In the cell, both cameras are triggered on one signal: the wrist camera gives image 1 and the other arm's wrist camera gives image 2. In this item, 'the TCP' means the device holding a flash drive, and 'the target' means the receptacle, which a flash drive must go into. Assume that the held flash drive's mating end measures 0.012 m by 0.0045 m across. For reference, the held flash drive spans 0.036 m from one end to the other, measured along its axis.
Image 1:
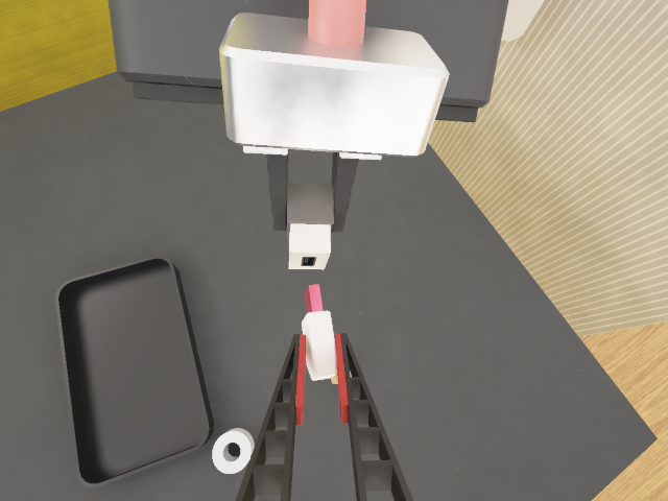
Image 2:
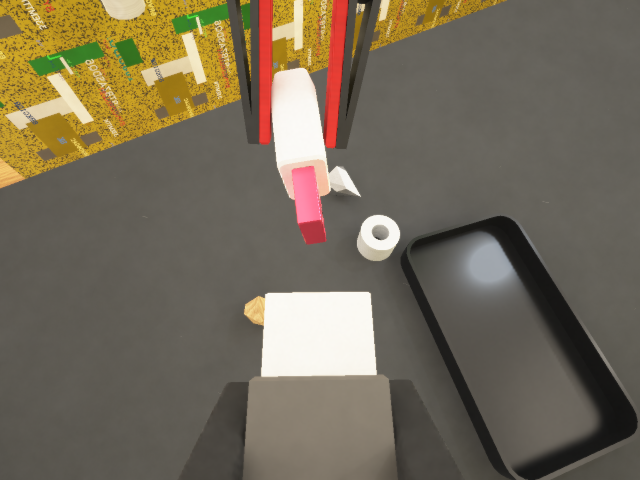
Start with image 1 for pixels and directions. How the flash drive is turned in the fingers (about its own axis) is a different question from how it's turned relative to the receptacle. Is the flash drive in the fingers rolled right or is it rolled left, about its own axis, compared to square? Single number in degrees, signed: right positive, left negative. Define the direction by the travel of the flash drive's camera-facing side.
11
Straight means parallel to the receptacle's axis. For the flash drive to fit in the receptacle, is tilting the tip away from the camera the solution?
No
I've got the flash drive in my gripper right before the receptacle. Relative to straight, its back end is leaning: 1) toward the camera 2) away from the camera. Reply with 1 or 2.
1
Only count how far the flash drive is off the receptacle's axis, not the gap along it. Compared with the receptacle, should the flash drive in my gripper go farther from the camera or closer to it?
It should go farther from the camera.
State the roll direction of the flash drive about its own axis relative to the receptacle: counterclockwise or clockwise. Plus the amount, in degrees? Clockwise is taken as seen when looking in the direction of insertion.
6° clockwise
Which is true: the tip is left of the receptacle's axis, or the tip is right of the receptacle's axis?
right
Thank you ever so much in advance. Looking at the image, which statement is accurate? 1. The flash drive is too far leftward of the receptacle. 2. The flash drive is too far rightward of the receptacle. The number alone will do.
2
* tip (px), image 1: (311, 289)
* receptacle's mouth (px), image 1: (308, 261)
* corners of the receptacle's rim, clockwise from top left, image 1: (304, 257), (315, 257), (312, 265), (302, 265)
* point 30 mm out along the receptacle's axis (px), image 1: (308, 328)
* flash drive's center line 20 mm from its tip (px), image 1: (317, 335)
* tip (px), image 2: (313, 233)
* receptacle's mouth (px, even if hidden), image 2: (318, 309)
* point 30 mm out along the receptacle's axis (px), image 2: (316, 182)
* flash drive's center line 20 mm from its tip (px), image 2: (302, 149)
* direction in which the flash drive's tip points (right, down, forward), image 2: [0.13, 0.93, -0.34]
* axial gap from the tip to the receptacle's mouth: 14.1 mm
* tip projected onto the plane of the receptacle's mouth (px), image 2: (313, 303)
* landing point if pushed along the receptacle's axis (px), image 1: (311, 257)
